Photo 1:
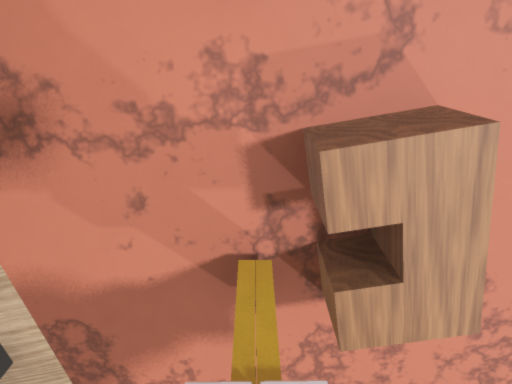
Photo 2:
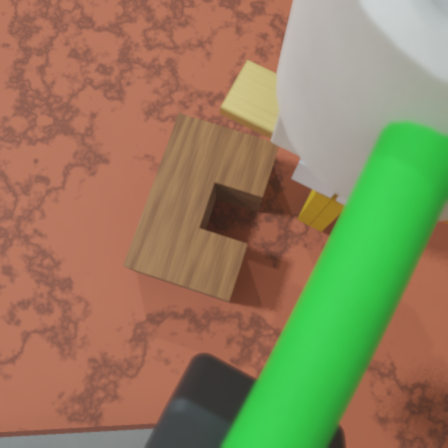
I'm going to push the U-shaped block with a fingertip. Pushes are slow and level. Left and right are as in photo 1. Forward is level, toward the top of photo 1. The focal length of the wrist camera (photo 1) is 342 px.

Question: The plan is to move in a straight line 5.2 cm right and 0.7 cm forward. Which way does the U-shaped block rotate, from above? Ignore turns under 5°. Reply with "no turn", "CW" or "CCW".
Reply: CCW
